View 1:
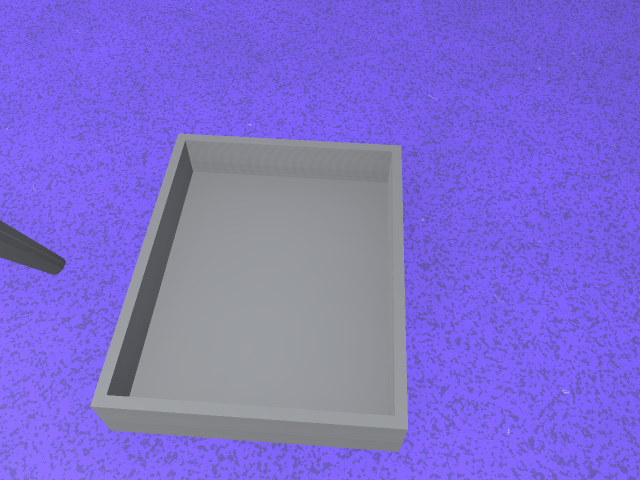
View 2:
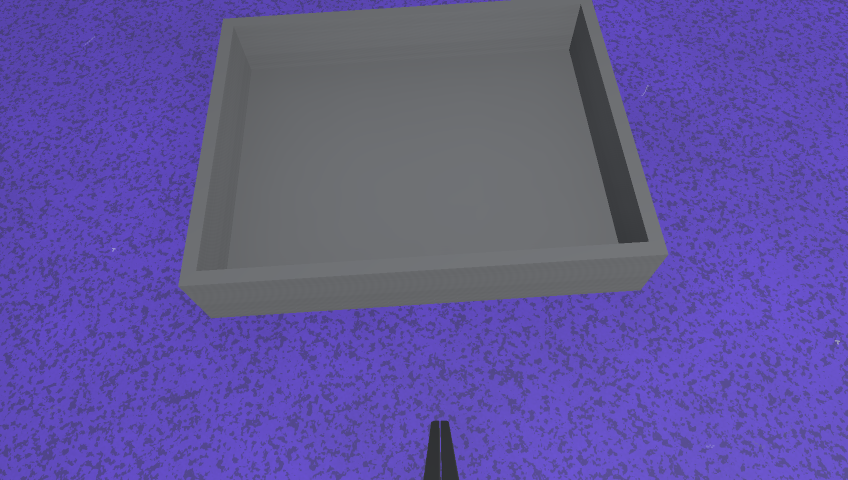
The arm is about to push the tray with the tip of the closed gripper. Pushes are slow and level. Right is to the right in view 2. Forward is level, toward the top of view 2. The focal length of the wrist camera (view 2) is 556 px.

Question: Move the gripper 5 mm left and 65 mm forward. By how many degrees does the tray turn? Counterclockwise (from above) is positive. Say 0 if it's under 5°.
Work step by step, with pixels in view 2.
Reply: The push goes from [440, 431] to [421, 210].
In view 2, it goes mostly up.
The center of mass is at [416, 152].
The push's line passes through the center of mass.
Pushing up, through the center of mass, slides it with almost no turn.
Answer: 0

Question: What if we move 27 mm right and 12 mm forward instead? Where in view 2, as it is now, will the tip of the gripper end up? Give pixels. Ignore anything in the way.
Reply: [542, 382]

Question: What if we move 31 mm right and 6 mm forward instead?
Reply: [560, 403]

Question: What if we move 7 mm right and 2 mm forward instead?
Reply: [466, 421]

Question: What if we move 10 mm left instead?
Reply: [398, 431]
